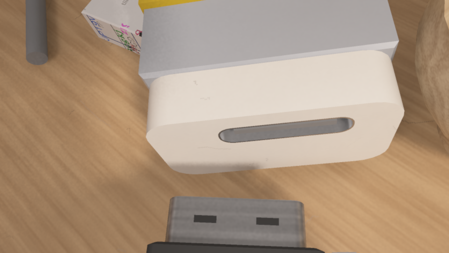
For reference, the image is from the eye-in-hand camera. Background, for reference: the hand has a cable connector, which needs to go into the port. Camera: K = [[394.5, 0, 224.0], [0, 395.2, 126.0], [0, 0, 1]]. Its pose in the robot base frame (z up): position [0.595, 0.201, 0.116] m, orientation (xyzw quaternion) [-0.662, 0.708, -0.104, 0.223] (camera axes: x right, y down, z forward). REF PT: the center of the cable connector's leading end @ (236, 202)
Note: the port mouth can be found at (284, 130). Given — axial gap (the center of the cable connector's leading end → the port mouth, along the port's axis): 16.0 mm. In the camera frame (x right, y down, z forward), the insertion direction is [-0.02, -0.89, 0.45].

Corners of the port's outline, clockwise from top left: (217, 130), (353, 116), (350, 130), (223, 143)
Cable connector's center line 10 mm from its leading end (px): (235, 247)
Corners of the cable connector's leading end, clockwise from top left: (168, 195), (305, 200), (300, 210), (172, 205)
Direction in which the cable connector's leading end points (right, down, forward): [0.04, -0.86, 0.51]
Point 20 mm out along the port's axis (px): (293, 214)
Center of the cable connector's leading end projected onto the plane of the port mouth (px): (234, 138)
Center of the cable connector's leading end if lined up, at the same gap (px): (291, 196)

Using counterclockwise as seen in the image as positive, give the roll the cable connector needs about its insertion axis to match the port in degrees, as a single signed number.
10

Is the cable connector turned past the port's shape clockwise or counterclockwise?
clockwise

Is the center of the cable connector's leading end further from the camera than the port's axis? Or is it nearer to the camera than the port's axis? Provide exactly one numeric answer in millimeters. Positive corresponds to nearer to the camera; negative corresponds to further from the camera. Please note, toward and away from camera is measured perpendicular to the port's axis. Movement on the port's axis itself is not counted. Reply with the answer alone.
-2.7

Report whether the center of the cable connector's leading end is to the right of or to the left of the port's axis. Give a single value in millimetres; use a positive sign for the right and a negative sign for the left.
-12.3

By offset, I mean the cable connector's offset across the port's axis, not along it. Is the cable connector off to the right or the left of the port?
It's off to the left.

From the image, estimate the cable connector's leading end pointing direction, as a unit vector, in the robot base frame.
[1.00, -0.05, -0.07]

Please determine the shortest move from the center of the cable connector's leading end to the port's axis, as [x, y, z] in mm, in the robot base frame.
[0.0, -12.5, 1.8]

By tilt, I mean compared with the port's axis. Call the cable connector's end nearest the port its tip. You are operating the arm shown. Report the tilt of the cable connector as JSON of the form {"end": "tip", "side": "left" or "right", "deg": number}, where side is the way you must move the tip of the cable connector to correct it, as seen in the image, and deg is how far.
{"end": "tip", "side": "left", "deg": 3}

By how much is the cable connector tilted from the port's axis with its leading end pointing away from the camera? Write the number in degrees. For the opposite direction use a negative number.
4

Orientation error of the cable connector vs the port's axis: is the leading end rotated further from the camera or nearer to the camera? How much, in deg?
Further, 4°

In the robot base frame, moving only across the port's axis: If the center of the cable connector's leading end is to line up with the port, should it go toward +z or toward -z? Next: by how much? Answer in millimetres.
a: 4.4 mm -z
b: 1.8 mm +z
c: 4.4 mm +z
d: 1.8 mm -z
b
